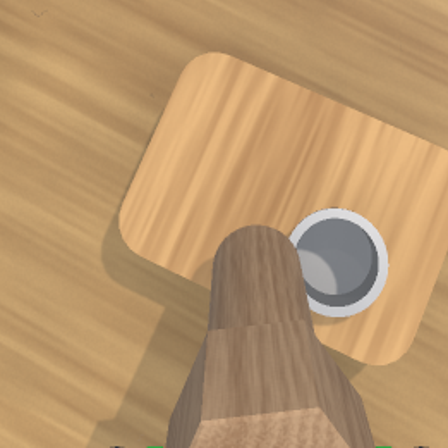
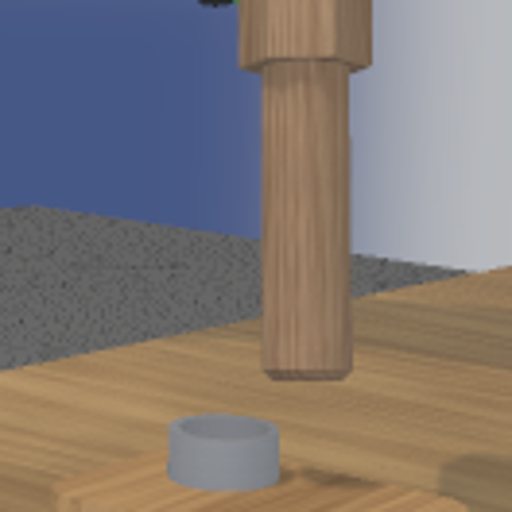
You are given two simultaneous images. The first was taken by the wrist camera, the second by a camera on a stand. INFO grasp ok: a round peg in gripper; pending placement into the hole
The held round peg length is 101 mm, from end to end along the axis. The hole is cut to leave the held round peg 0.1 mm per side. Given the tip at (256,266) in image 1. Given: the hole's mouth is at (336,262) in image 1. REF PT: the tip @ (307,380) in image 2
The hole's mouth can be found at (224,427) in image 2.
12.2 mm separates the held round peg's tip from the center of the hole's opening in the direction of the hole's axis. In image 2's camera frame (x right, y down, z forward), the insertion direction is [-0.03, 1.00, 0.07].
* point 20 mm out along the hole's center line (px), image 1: (337,267)
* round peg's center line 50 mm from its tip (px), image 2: (305,156)
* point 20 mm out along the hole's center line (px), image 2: (226,339)
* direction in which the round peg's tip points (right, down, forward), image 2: [-0.01, 0.98, -0.18]
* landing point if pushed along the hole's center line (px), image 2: (305,434)
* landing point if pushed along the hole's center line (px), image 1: (259,263)
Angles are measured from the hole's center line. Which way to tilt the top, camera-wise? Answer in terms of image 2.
Toward the camera.
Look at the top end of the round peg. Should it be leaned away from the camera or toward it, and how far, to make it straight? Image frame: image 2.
Toward the camera, 15 degrees
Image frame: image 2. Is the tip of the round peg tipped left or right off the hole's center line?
right
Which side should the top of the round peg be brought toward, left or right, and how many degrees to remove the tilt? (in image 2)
Right, 2°
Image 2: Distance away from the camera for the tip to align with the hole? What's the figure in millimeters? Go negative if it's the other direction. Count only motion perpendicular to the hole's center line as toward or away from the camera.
2.9
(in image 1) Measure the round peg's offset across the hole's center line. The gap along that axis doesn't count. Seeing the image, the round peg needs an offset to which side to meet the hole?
The right
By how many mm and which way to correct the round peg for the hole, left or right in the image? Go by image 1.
18.2 mm right
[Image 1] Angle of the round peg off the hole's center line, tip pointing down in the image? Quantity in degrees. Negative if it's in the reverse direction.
-14
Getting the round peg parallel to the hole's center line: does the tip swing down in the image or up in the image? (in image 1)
down
